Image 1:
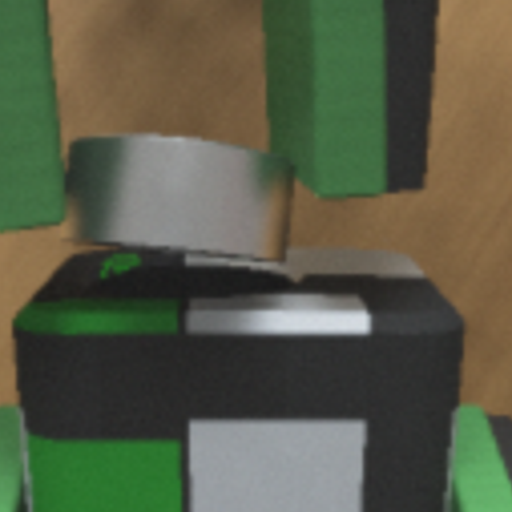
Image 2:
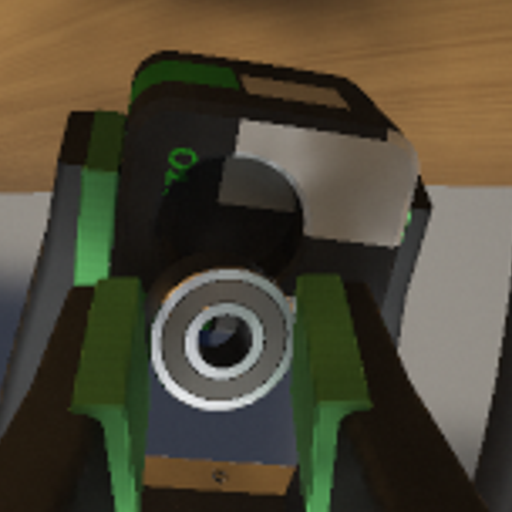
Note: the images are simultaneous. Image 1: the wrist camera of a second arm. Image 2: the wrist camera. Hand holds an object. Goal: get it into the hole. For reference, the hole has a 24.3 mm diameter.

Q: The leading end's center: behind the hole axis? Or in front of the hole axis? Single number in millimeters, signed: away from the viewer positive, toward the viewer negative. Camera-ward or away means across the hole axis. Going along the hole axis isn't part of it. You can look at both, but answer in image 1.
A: -14.1
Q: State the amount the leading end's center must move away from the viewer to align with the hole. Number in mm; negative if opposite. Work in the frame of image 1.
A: 14.1
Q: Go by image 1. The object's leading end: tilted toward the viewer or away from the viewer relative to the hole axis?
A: Toward
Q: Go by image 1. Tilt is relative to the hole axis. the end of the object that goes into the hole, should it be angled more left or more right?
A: right
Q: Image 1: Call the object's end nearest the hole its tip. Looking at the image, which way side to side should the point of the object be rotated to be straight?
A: Right
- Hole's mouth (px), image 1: [193, 274]
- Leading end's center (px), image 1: [172, 250]
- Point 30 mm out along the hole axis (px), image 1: [190, 19]
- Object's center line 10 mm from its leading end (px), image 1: [182, 155]
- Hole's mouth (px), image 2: [231, 229]
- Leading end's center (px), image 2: [211, 320]
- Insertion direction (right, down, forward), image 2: [-0.10, -0.50, 0.86]
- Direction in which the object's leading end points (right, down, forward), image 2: [-0.24, -0.32, 0.92]
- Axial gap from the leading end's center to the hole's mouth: 5.4 mm
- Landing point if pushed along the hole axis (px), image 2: [209, 304]
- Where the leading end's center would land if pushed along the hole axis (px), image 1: [173, 301]
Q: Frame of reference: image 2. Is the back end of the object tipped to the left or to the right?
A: right
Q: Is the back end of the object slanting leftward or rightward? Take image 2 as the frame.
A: It slants rightward.
